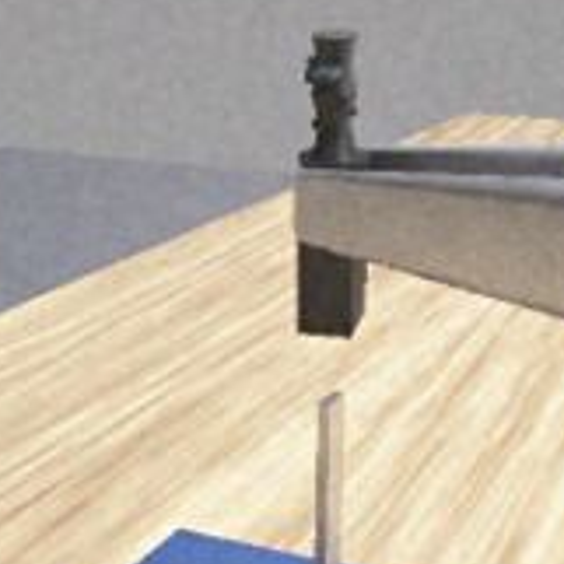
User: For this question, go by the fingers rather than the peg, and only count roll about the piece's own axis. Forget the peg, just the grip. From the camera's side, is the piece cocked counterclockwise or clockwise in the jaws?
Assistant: counterclockwise

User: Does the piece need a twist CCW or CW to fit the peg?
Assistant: It needs an 11° twist CW.

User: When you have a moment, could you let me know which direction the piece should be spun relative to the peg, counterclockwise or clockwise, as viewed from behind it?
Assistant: Clockwise

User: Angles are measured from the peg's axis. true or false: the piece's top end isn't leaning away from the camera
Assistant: true

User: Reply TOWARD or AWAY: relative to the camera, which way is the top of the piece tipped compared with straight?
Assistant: TOWARD

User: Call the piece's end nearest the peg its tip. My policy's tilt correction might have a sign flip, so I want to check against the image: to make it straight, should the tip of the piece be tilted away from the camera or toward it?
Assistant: The tip should be tilted toward the camera.
